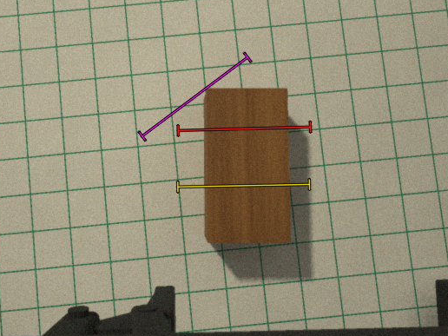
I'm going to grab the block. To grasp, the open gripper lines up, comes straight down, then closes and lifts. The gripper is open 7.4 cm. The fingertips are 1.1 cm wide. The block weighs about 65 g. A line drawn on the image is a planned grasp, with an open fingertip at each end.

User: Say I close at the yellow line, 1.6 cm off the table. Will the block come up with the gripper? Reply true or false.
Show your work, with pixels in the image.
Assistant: Open fingertips: [177, 186] and [309, 184]
Way in: clear.
The fingers overlap it by 1.5 cm from their tips.
Width at the pads: 4.2 cm
Once gripped, the pads press on it head-on.
Weight: about 65 g
Center of mass: [243, 165], 1.1 cm horizontally from the middle of where it's gripped
The pads can hold that.
Answer: true
